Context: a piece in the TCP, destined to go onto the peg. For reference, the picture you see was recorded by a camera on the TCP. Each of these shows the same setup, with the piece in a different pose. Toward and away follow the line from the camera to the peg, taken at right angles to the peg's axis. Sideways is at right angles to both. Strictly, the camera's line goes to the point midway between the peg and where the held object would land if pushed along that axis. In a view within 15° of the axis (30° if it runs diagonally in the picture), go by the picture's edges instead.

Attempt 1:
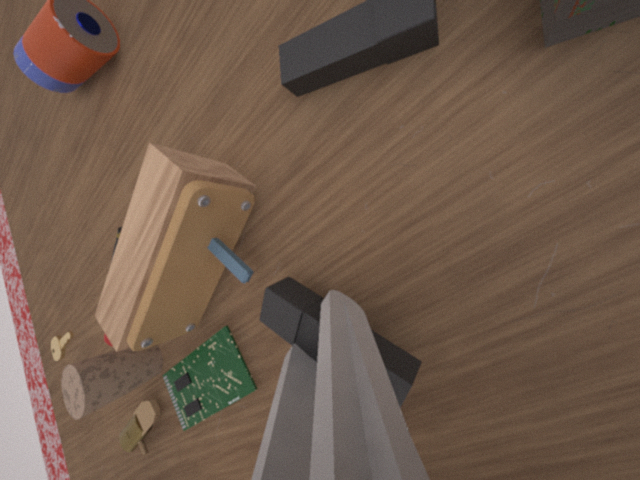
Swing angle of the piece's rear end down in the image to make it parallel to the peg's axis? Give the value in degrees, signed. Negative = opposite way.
+8
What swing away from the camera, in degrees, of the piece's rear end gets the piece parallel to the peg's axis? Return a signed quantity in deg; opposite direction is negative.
+6
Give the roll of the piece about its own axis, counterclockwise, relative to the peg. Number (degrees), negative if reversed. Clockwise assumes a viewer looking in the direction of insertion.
+12
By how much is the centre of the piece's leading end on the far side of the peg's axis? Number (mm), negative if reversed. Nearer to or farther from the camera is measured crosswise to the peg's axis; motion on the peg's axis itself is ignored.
+2.1
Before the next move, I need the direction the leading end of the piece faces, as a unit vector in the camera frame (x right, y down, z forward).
[-0.81, -0.40, 0.43]

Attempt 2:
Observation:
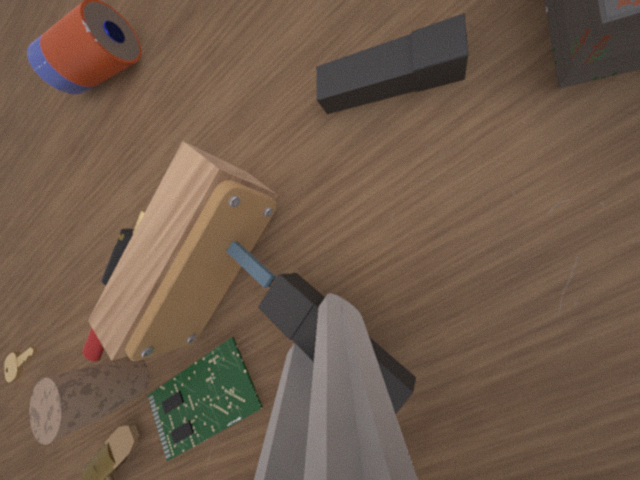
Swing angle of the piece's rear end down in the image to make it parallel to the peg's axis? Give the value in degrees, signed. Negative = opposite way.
0
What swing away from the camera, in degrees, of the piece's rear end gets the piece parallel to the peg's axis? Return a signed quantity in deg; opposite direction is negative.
0
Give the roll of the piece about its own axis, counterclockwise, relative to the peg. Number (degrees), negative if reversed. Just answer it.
0
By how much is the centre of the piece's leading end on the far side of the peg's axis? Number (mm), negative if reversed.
0.0
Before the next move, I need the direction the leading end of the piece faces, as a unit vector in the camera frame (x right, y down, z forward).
[-0.74, -0.55, 0.38]

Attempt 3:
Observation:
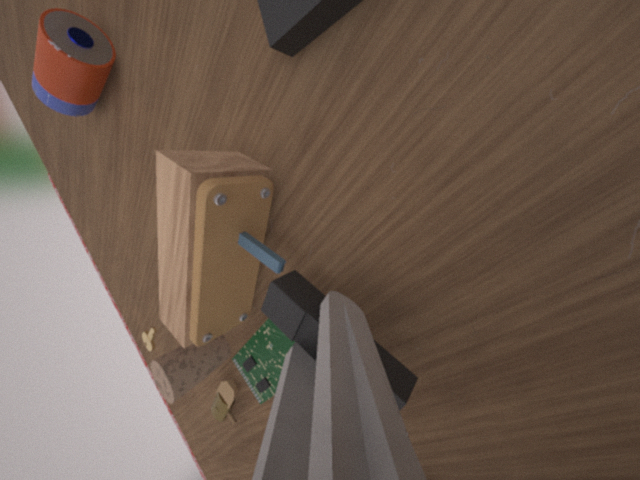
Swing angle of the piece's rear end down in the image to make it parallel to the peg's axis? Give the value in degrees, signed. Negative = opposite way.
-4
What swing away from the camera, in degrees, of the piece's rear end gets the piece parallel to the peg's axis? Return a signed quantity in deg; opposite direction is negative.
-4
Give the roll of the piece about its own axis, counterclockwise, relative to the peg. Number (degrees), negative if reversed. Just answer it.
-1
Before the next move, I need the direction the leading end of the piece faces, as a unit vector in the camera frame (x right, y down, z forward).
[-0.74, -0.55, 0.38]

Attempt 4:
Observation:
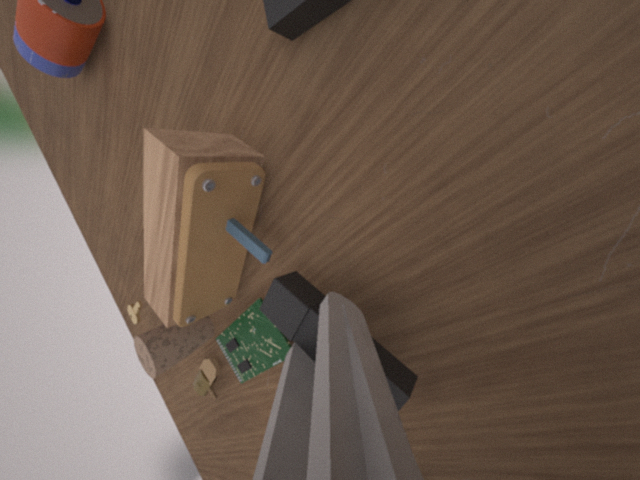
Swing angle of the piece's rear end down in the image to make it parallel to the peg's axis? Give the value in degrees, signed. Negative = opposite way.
0
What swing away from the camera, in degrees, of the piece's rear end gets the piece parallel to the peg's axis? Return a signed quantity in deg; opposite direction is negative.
0
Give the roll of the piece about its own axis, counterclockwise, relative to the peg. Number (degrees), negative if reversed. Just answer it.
-11
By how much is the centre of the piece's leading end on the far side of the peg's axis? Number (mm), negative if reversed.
+4.3
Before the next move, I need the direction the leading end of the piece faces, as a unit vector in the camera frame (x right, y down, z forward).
[-0.74, -0.54, 0.39]

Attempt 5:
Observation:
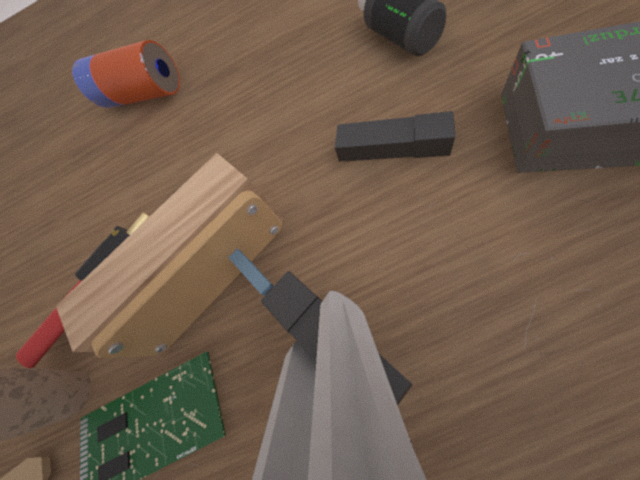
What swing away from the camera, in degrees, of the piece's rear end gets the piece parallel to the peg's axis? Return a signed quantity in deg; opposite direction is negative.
+9
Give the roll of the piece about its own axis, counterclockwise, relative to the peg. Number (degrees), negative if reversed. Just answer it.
-3
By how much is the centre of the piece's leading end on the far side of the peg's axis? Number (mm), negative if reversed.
0.0
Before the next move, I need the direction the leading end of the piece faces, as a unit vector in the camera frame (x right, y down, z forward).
[-0.68, -0.47, 0.57]

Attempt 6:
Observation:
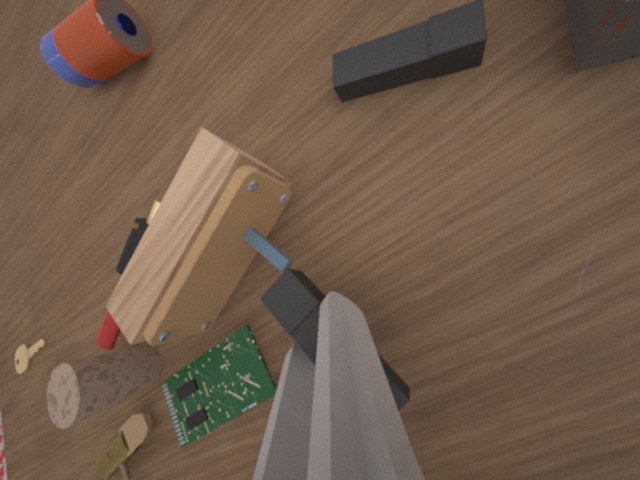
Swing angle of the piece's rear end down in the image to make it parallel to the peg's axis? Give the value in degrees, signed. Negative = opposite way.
-6
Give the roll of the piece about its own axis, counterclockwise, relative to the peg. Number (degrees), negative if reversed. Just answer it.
-8
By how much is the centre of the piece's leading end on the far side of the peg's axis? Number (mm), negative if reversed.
-0.6
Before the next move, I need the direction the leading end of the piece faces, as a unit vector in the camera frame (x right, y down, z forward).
[-0.68, -0.64, 0.37]

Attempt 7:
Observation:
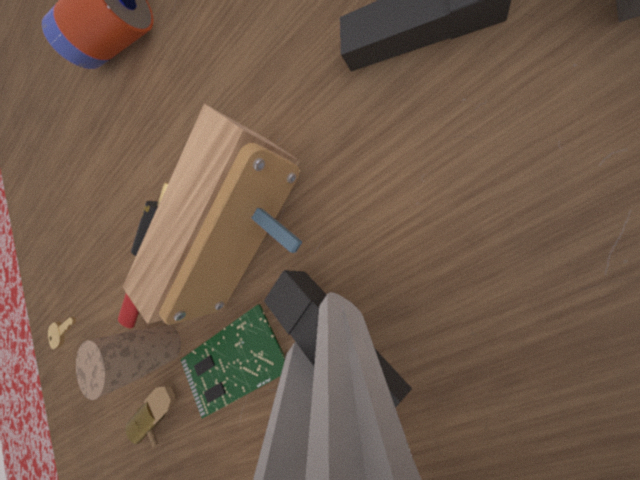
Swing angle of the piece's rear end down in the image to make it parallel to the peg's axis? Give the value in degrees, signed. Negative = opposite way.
-5
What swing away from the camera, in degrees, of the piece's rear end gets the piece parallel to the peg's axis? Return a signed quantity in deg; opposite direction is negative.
+10
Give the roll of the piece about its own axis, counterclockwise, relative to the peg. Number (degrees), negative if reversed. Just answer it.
-1
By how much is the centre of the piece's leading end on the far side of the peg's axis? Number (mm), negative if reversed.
+6.9
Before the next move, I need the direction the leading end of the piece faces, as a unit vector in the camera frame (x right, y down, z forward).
[-0.63, -0.56, 0.54]

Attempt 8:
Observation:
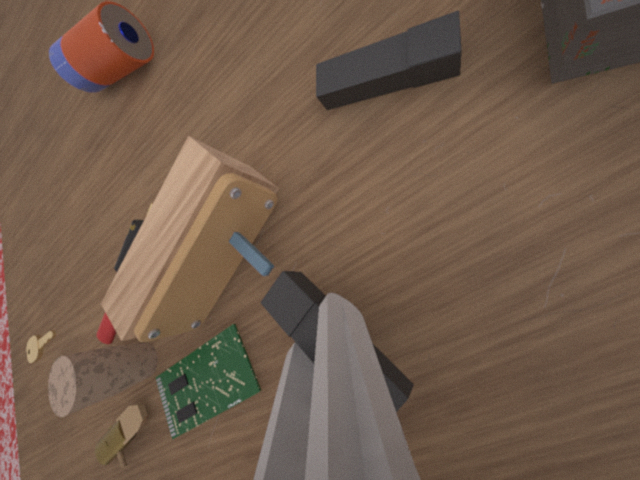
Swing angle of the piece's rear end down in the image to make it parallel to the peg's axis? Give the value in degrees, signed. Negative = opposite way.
-2
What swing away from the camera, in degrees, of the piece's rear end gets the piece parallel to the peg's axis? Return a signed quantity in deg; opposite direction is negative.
+1
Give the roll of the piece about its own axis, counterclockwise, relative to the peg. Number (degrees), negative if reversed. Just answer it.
-1
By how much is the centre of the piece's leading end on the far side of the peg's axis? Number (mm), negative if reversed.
-1.6
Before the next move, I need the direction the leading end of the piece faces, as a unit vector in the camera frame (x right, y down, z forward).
[-0.69, -0.58, 0.43]
